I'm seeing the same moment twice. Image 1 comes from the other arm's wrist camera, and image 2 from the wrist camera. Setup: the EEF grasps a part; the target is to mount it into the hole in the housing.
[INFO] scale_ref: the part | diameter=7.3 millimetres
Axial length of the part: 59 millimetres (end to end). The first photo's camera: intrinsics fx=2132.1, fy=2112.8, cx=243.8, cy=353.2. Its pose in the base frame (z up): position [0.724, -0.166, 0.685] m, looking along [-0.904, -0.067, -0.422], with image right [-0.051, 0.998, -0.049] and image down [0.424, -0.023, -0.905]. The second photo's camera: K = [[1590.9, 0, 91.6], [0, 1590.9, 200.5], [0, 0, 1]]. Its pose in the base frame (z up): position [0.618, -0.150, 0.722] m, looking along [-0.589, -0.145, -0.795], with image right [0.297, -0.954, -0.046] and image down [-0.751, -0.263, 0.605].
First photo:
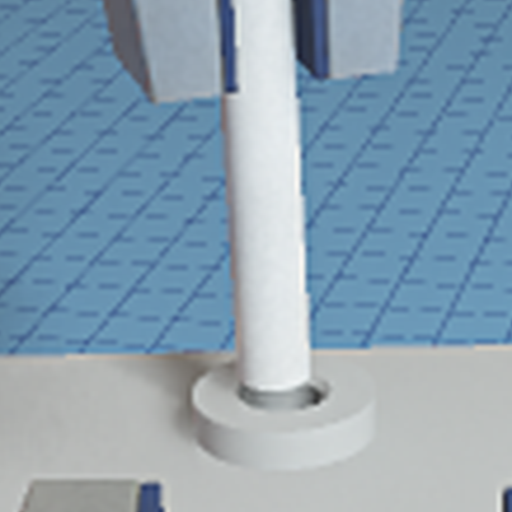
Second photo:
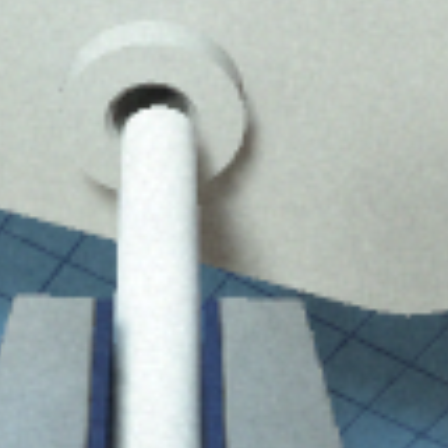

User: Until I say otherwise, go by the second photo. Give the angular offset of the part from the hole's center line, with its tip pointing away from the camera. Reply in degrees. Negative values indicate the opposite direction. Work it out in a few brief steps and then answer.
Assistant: Tip at [159, 137]
30 mm back along its center line: [157, 343]
If it were straight, that would be at [154, 343]
The difference has a component of 0.1 px closer to the camera
At about 8.89 px/mm, that's 0.1 / 8.89 = 0.0 mm
Its back end leans asin(0.0 / 30) = 0° that way
Final answer: 0
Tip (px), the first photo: [273, 374]
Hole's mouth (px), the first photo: [283, 390]
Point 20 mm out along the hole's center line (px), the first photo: [275, 204]
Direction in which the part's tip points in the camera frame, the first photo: [0.06, 0.90, 0.42]
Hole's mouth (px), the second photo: [151, 122]
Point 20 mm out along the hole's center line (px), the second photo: [148, 249]
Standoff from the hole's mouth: 1.6 mm
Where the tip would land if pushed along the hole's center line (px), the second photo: [159, 128]
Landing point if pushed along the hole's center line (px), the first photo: [274, 389]
